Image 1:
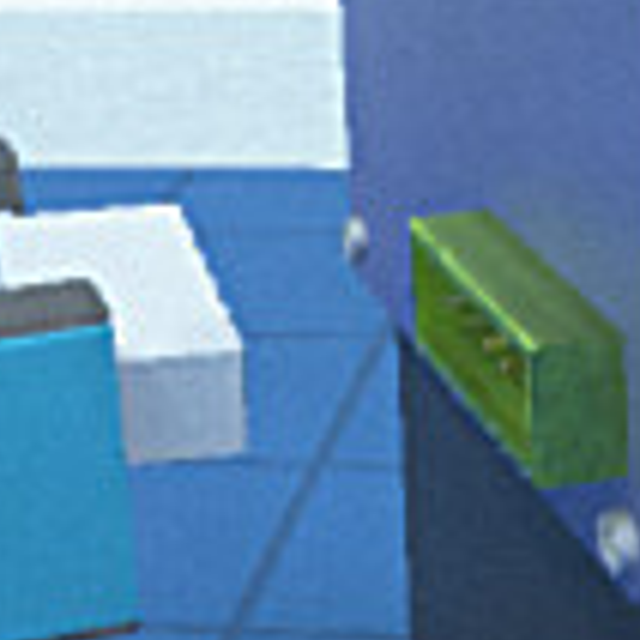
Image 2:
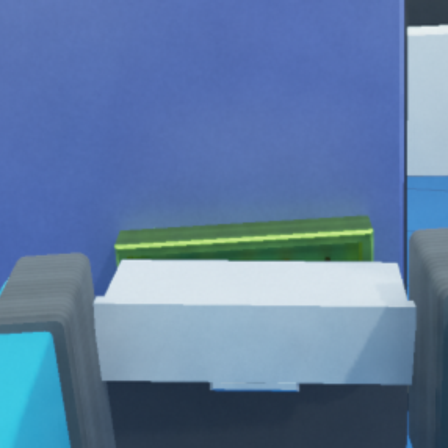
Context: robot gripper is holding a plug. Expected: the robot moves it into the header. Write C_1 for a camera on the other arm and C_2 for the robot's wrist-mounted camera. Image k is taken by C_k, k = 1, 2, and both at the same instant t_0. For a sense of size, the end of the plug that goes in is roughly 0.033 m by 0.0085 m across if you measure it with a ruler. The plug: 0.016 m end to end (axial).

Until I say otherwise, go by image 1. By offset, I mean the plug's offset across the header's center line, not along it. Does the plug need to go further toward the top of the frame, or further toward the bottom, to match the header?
Further toward the bottom
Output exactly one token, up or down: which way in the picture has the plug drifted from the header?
up
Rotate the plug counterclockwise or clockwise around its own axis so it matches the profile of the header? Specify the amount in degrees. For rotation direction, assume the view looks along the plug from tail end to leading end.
Counterclockwise, 4 degrees
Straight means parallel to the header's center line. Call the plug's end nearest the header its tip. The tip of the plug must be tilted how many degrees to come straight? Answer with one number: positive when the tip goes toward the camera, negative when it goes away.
-2°
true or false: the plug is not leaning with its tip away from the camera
true
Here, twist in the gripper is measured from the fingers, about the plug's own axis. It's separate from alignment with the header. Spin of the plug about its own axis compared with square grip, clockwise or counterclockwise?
Clockwise
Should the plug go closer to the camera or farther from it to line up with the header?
Farther
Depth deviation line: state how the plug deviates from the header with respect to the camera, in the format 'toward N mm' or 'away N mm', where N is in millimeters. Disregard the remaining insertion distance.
toward 3.8 mm
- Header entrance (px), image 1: (467, 345)
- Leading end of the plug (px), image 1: (211, 320)
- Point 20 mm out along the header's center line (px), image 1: (234, 375)
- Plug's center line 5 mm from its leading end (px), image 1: (149, 326)
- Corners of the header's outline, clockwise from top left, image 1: (413, 240), (526, 359), (529, 464), (416, 332)
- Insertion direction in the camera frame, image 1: [0.97, -0.12, 0.19]
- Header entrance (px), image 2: (246, 278)
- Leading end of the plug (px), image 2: (259, 294)
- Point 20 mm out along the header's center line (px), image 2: (245, 332)
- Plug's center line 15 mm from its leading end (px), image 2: (254, 339)
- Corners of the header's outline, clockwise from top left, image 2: (126, 256), (362, 242), (363, 300), (133, 314)
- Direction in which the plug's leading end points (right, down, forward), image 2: [0.03, -0.44, 0.90]
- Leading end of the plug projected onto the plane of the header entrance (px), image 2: (257, 239)
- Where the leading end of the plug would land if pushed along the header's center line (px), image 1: (472, 288)
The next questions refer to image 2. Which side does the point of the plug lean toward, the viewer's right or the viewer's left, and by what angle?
The viewer's right, 2°
